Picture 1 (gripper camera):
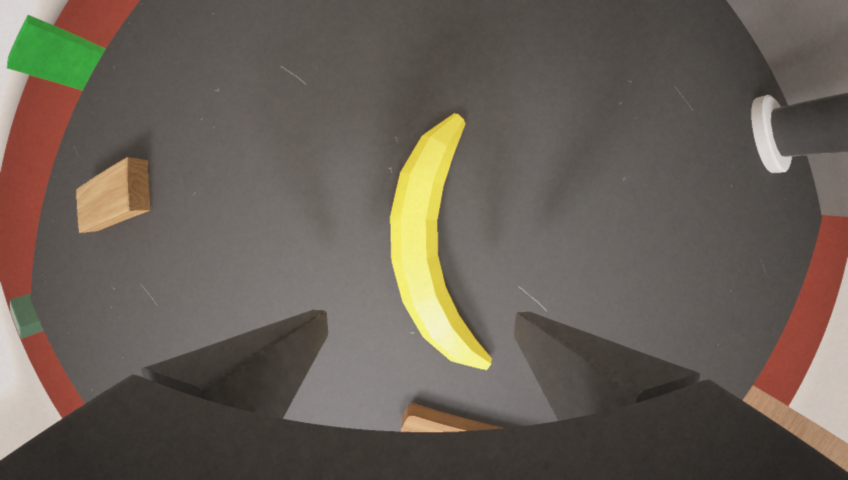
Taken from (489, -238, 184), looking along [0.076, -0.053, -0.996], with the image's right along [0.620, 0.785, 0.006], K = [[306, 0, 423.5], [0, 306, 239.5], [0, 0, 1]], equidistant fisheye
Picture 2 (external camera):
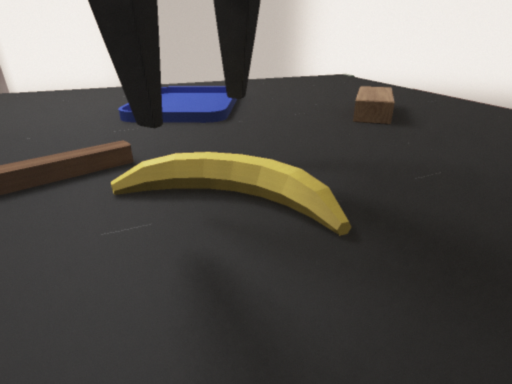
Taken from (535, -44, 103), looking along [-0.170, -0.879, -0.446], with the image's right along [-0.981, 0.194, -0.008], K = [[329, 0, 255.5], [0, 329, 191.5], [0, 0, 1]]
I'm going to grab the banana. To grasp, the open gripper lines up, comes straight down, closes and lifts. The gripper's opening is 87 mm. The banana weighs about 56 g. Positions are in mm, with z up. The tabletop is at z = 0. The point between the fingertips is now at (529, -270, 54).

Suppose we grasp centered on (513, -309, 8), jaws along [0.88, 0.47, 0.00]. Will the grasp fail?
Yes.
